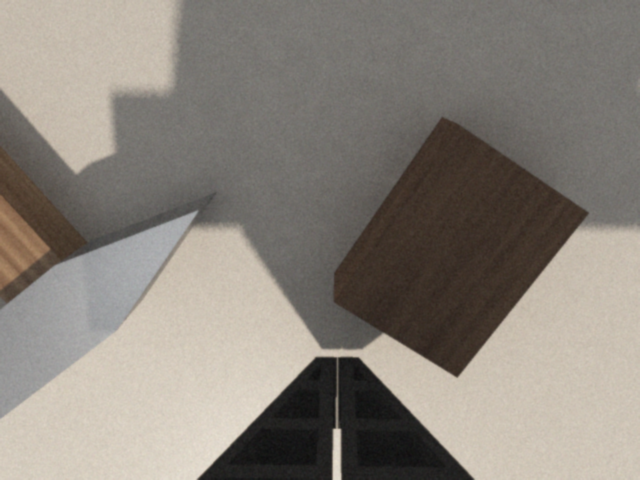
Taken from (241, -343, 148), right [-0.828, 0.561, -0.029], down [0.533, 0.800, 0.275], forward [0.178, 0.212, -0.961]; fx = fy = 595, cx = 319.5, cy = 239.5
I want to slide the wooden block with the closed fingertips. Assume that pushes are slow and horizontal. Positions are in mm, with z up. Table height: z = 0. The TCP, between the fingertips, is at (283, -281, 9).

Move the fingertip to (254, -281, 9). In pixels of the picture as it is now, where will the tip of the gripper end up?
(433, 313)

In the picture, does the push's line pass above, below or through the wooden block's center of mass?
Below it

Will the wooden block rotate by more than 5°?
Yes.
